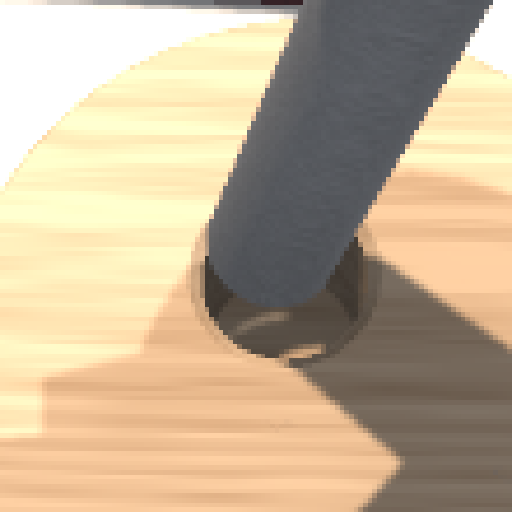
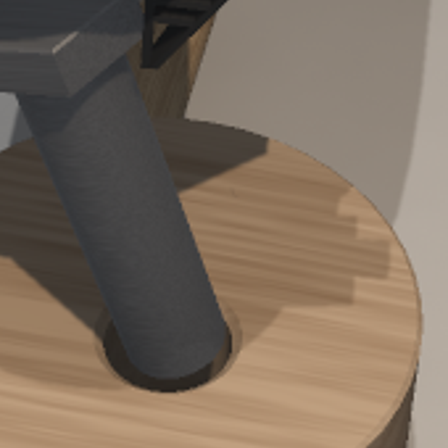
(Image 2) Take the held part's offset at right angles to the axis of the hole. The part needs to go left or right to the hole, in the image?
Left

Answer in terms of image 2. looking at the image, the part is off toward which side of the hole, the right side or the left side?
the right side

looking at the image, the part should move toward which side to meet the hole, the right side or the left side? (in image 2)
the left side

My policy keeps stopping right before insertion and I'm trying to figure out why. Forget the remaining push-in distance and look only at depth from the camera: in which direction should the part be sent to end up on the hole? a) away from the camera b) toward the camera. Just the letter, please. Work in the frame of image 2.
a

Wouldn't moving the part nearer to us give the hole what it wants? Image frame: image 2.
No

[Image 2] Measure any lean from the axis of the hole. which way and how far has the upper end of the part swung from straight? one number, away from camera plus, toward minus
-2°

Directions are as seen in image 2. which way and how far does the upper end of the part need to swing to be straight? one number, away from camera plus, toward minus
+2°

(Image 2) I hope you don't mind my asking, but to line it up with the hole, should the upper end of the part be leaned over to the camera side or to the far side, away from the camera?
Far side

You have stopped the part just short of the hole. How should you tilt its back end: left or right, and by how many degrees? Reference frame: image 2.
Right, 14°

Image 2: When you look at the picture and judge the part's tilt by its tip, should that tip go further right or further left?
The tip should go further left.
